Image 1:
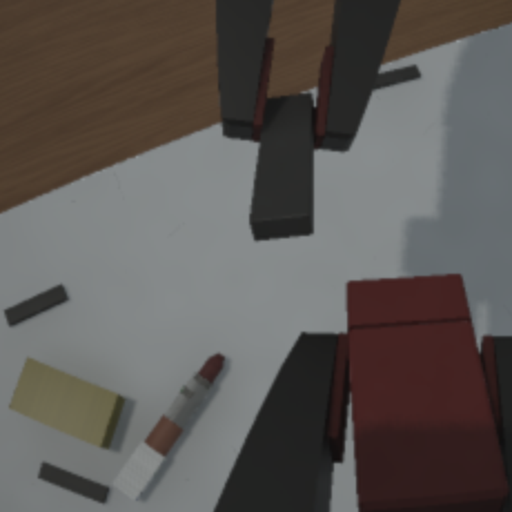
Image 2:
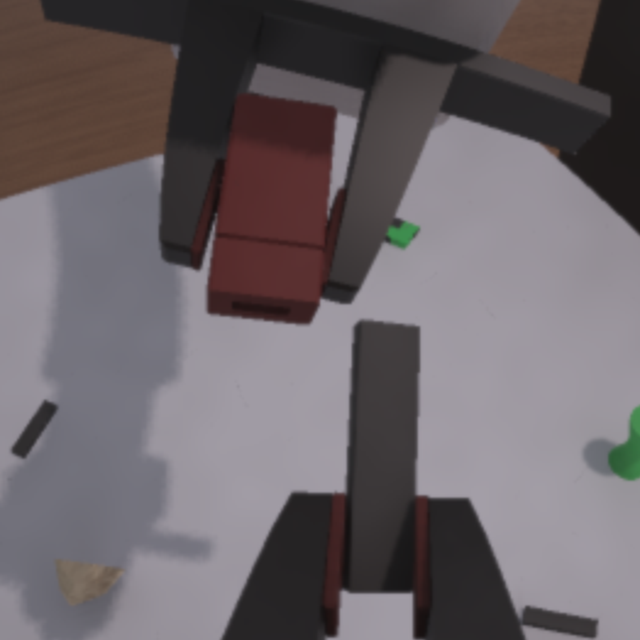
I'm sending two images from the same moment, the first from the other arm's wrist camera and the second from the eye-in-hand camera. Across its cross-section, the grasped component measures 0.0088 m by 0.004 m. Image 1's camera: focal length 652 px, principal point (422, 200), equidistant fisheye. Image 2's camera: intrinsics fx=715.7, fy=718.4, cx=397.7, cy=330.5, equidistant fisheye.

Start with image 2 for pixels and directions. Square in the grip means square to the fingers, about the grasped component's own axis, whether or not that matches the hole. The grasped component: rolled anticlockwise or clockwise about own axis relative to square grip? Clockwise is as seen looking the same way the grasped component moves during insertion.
clockwise
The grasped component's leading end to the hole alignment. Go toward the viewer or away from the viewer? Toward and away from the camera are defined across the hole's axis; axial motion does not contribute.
away
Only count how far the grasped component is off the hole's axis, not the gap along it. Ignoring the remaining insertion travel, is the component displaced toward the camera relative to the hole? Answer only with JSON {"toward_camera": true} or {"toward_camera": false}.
{"toward_camera": true}
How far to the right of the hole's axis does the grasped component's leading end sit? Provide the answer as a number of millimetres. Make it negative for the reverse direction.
19
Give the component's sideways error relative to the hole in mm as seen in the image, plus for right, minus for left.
+19 mm
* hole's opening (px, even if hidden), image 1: (404, 305)
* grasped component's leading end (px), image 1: (281, 228)
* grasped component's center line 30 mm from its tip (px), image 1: (289, 121)
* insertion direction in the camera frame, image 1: [0.11, 0.63, -0.77]
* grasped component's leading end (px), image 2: (386, 325)
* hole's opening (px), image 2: (260, 308)
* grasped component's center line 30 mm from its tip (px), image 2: (378, 544)
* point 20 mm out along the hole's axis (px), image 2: (249, 437)
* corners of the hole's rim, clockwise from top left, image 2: (232, 301), (291, 308), (288, 316), (231, 309)
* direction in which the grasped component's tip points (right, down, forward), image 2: [0.03, -0.96, 0.26]
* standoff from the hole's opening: 4 mm
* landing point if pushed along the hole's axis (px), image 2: (388, 295)
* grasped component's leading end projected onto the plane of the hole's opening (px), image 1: (279, 250)
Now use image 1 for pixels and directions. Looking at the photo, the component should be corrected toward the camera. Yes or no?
No
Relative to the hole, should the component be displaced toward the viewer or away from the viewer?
Away from the viewer
